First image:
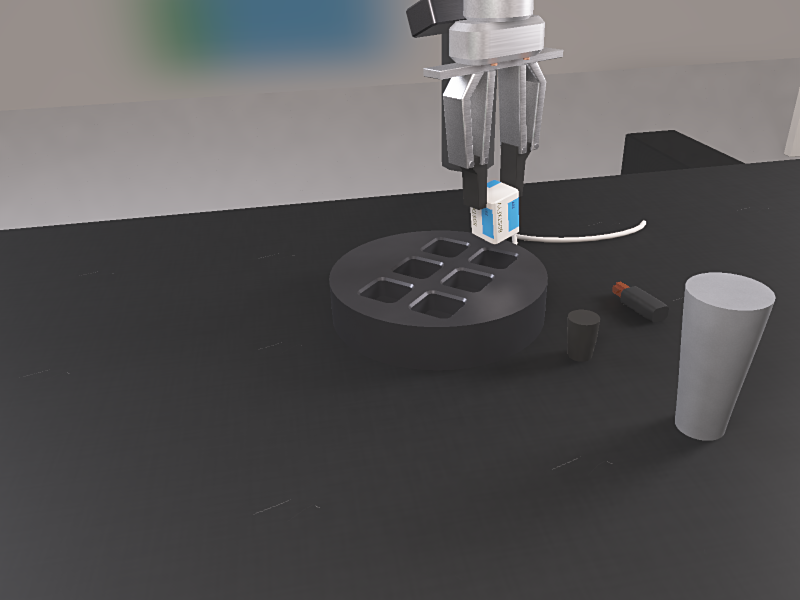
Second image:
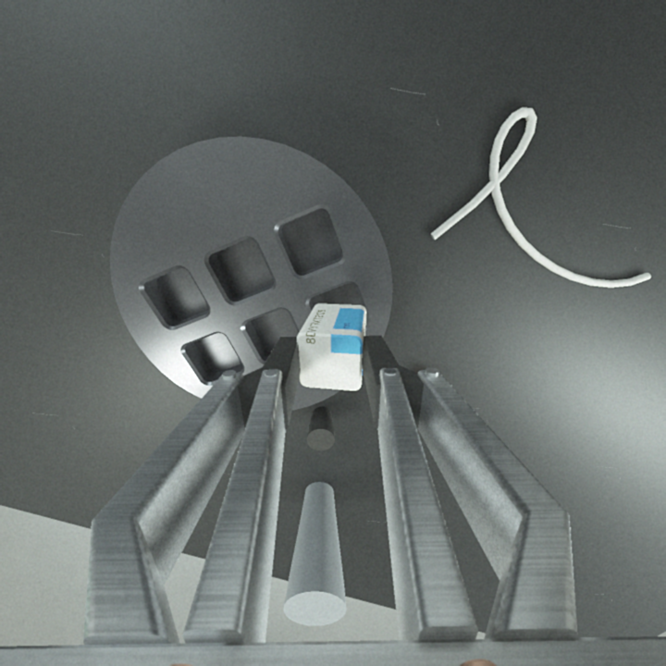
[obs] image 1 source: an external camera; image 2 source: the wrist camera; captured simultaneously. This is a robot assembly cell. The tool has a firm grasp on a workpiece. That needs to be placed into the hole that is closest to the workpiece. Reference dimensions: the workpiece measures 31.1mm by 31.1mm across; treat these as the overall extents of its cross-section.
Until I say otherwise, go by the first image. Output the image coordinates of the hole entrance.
(493, 257)
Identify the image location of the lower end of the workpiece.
(495, 232)
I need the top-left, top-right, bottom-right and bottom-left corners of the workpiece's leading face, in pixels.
(471, 233), (496, 220), (519, 231), (494, 245)
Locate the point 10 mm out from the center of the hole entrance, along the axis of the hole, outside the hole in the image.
(494, 247)
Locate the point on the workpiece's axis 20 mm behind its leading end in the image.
(494, 212)
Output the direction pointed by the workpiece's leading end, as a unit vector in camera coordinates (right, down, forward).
[0.12, 0.80, 0.59]
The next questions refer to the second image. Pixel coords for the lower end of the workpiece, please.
(339, 327)
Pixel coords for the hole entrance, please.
(338, 313)
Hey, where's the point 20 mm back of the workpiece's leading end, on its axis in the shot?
(335, 343)
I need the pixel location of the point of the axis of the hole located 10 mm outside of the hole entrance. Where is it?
(339, 318)
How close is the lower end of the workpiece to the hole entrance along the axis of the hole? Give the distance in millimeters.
25.0 mm
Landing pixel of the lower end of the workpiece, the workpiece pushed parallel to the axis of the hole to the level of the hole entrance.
(338, 314)
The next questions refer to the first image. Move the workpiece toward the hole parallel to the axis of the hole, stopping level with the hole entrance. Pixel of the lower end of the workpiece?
(494, 258)
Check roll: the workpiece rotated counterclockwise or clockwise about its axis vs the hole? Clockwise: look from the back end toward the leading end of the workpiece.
Clockwise
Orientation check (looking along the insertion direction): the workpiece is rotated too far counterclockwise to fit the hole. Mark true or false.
False
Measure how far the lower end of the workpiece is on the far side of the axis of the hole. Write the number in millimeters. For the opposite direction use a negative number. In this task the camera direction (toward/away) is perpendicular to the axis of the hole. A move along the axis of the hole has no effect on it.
-0.7
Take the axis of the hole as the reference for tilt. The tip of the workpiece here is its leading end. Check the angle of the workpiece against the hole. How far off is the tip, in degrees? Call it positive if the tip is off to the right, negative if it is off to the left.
+4°
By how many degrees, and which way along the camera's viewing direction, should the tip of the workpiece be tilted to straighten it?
9° toward the camera
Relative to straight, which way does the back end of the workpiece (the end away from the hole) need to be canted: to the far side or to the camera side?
Far side
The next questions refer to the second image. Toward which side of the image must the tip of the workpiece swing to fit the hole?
Left
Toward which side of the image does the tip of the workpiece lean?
Right
